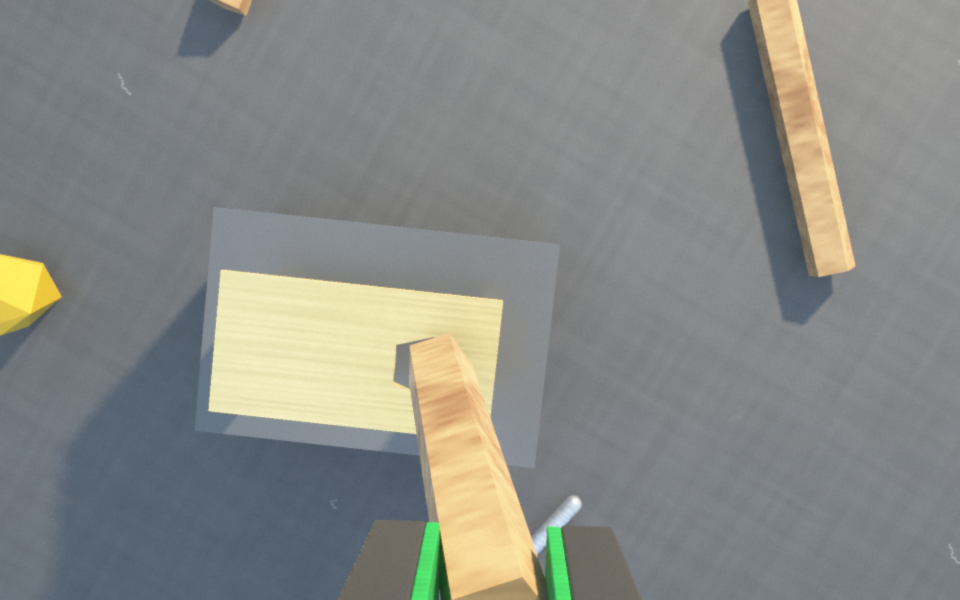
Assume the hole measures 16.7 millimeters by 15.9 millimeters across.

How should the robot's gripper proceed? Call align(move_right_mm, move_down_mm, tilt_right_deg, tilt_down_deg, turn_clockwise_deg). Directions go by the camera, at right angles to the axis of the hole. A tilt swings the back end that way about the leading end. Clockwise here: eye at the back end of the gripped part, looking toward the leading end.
align(-5.3, 2.8, -8, -13, 5)
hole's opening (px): (420, 366)
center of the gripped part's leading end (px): (437, 364)
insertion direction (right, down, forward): [0.02, -0.07, 1.00]
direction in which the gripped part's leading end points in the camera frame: [-0.13, -0.29, 0.95]
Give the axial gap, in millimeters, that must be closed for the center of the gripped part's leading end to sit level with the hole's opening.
Unclear from nearly end-on: about 10 to 35 mm. A side view would settle it.
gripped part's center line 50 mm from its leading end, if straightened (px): (421, 401)
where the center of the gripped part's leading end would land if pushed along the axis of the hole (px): (440, 356)
